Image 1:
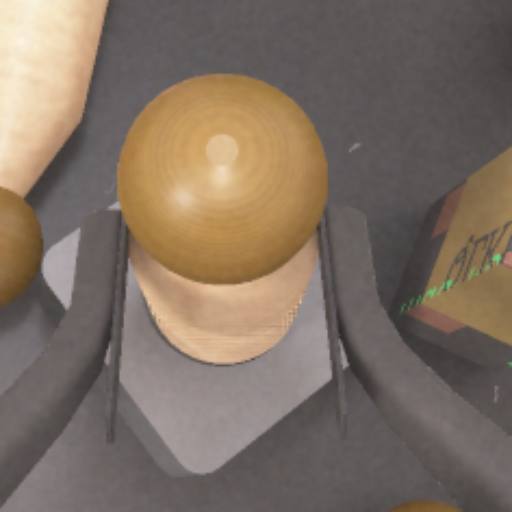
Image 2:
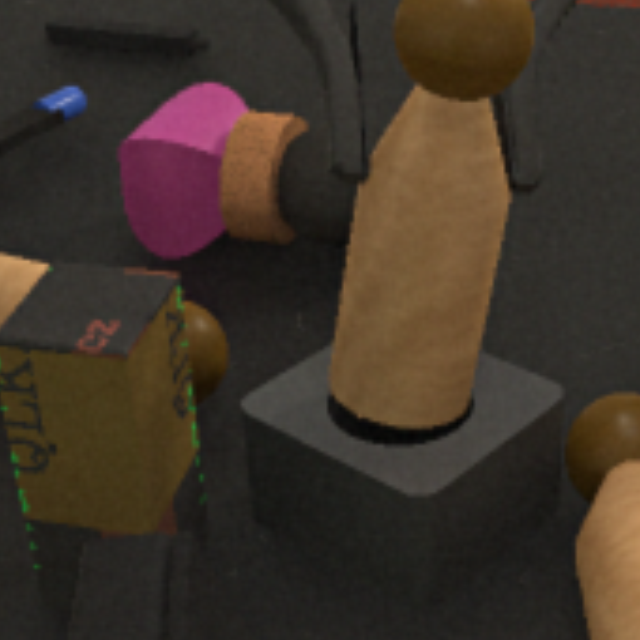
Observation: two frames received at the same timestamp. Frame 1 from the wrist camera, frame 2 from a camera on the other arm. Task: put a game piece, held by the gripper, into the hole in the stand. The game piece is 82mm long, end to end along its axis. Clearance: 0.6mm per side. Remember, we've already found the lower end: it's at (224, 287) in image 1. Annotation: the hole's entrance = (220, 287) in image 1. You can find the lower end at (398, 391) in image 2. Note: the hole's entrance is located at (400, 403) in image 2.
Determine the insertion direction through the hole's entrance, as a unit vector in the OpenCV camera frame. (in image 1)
[-0.17, 0.22, 0.96]
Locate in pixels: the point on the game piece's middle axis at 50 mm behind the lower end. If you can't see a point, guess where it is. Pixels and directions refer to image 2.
(443, 141)
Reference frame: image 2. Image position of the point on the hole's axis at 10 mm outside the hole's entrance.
(398, 357)
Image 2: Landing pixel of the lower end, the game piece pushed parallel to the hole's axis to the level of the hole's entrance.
(398, 402)
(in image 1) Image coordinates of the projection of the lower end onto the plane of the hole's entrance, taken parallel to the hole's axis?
(221, 289)
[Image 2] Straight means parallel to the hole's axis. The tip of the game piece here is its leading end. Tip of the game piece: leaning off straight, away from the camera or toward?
Toward
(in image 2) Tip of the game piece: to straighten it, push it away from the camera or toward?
Away
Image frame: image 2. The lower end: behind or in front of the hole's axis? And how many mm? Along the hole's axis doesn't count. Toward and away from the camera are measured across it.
behind, 0.3 mm
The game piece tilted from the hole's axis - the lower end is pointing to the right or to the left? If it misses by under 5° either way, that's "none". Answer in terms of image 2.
left
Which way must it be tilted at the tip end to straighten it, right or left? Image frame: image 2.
right
